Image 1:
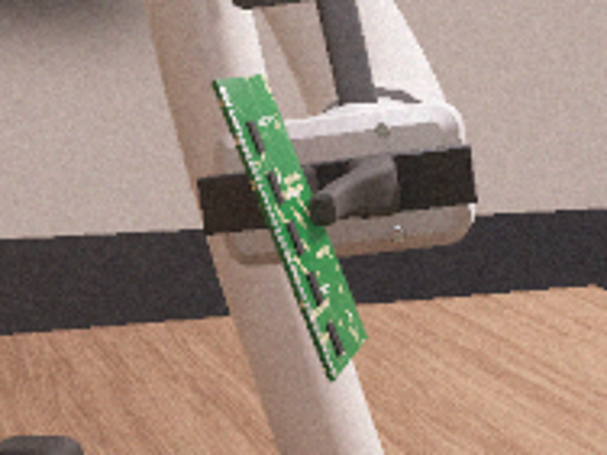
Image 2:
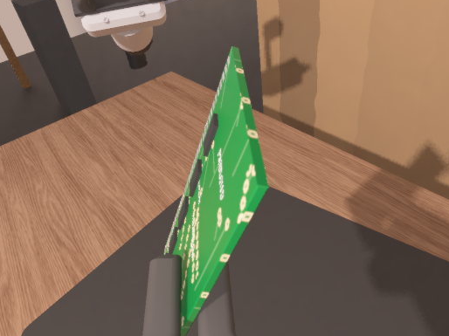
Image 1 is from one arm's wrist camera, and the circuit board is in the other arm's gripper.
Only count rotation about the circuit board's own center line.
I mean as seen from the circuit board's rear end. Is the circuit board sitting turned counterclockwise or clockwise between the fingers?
clockwise
